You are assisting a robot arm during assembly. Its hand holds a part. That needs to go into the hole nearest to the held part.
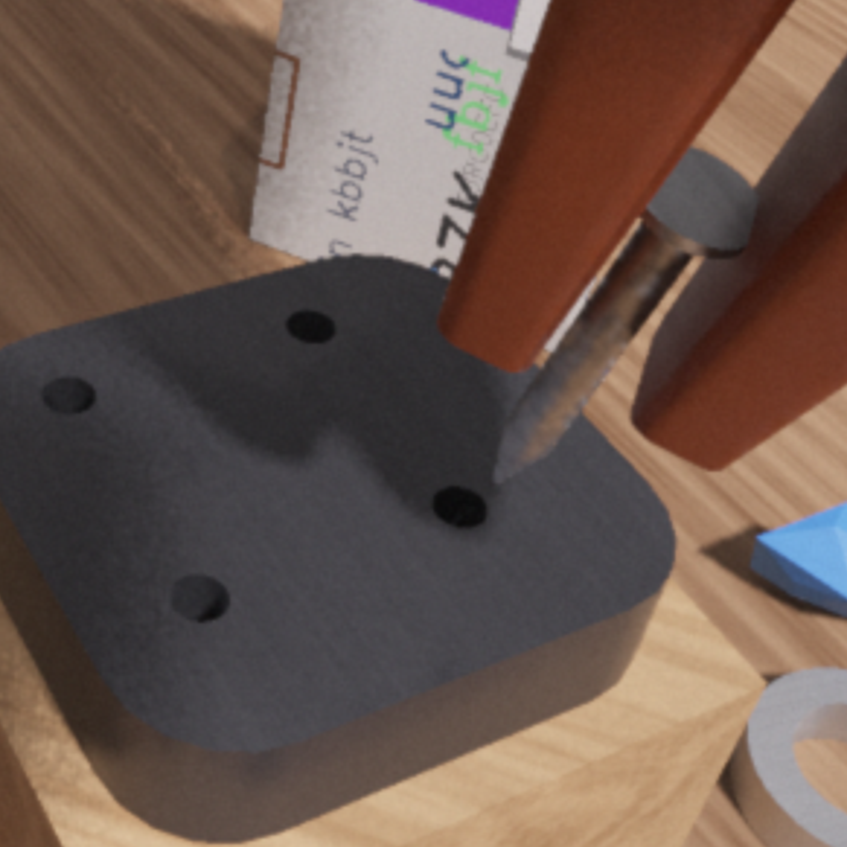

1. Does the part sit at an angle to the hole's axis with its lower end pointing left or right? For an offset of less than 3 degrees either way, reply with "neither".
Left
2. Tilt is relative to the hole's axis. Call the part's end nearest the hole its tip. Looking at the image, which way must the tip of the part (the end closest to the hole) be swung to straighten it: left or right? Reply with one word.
right
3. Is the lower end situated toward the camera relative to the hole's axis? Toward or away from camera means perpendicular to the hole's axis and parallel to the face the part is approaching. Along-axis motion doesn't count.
Yes
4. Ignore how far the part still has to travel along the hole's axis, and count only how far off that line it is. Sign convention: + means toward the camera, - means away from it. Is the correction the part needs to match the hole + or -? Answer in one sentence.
The correction is -.
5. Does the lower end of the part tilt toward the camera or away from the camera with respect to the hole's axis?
Away
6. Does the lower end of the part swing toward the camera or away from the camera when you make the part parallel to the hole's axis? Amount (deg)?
Toward, 5 degrees
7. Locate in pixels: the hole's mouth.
(459, 507)
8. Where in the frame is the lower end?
(495, 480)
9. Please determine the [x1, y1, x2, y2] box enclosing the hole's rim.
[431, 486, 488, 528]
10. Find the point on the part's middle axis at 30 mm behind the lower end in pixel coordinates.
(679, 221)
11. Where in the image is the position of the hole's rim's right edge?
(487, 515)
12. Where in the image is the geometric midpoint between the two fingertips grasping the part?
(592, 350)
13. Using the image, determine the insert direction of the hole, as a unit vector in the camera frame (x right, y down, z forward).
[-0.09, 0.74, 0.66]
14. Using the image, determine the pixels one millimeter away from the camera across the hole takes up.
8.3
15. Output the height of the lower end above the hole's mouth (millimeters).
10.3 mm
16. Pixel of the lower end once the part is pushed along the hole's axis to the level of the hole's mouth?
(469, 567)
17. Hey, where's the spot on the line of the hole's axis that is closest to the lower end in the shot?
(485, 420)
